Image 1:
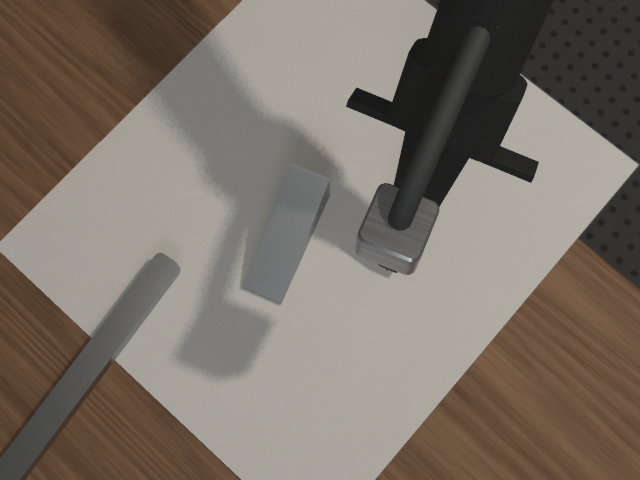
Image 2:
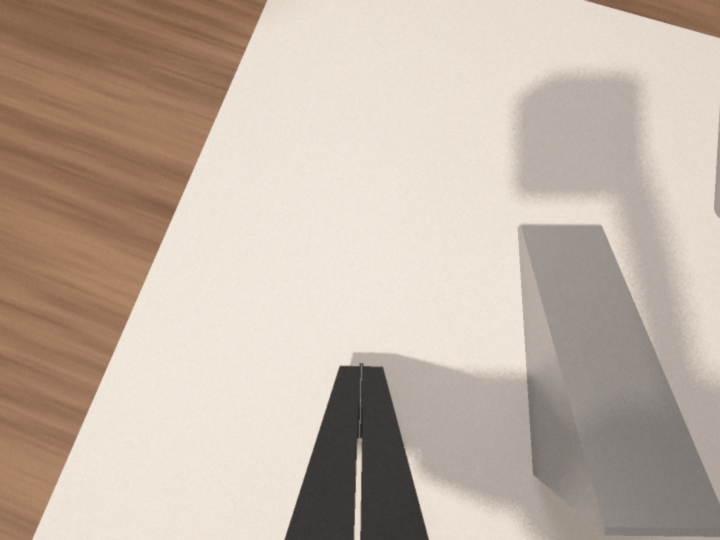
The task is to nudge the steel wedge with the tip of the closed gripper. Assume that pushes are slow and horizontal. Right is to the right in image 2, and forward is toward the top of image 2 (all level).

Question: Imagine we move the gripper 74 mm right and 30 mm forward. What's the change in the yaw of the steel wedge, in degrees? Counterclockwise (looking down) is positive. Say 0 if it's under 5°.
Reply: -26

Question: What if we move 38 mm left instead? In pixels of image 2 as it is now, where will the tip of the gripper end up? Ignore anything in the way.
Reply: [257, 377]
